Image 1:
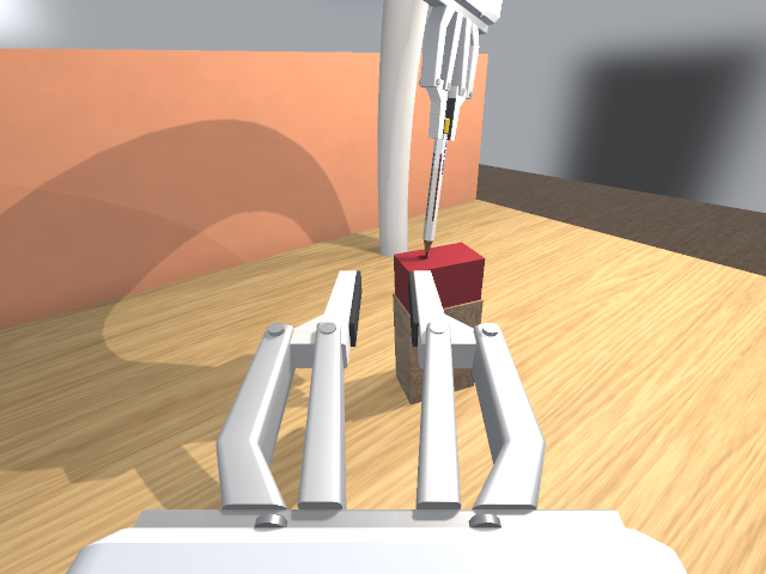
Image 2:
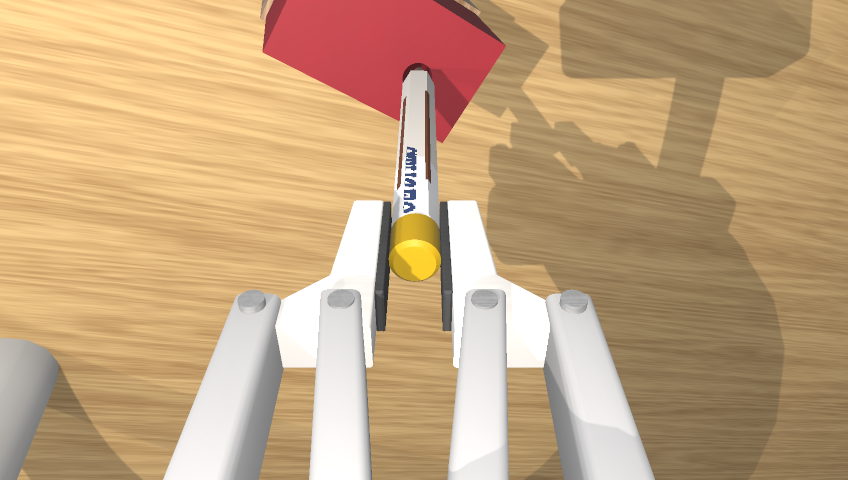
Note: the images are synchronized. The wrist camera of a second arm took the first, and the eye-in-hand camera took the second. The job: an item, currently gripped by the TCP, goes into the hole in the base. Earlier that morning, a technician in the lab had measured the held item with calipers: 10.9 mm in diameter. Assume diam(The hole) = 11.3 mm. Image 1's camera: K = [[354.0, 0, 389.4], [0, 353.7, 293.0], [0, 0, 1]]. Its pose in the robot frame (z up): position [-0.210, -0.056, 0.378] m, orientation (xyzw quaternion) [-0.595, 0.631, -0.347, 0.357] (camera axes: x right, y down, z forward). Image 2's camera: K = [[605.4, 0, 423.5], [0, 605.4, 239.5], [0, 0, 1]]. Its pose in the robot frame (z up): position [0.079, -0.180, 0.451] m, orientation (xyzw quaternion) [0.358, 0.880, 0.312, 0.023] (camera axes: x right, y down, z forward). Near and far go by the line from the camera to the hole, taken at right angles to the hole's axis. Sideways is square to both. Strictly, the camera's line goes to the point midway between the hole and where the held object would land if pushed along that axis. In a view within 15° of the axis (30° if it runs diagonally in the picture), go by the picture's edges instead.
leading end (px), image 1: (426, 256)
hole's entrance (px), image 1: (422, 257)
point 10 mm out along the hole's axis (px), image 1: (422, 247)
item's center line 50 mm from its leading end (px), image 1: (432, 203)
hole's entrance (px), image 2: (417, 77)
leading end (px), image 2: (418, 68)
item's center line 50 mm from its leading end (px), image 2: (417, 124)
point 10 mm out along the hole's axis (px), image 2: (422, 87)
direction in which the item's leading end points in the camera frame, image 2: [0.00, -0.57, 0.82]
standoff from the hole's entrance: 2 mm
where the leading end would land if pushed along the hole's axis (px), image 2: (417, 65)
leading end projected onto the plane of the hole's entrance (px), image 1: (426, 258)

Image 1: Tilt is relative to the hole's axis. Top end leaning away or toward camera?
away

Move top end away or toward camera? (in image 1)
toward

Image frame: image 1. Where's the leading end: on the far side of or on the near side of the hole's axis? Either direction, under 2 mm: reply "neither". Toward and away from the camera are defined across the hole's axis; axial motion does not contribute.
near side

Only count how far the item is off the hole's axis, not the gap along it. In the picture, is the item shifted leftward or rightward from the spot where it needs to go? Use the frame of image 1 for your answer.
It's shifted rightward.

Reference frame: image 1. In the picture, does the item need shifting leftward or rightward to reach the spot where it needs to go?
It needs shifting leftward.

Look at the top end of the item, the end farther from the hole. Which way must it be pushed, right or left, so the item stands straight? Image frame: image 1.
Left

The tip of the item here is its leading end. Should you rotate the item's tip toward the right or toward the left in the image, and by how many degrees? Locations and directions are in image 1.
Toward the right, 6°
